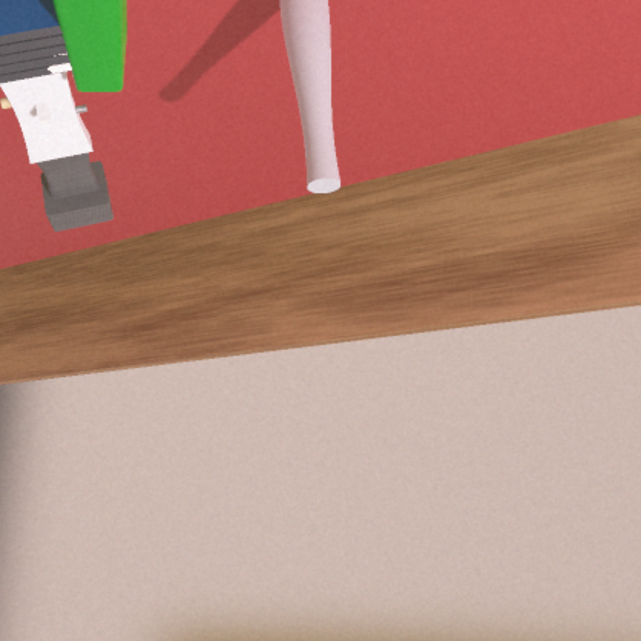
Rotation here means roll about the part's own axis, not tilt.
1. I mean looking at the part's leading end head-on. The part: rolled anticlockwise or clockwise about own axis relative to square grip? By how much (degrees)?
clockwise, 13.3°

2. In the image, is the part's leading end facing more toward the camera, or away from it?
away

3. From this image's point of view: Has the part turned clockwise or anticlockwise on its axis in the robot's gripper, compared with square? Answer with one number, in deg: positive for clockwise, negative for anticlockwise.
-13.3
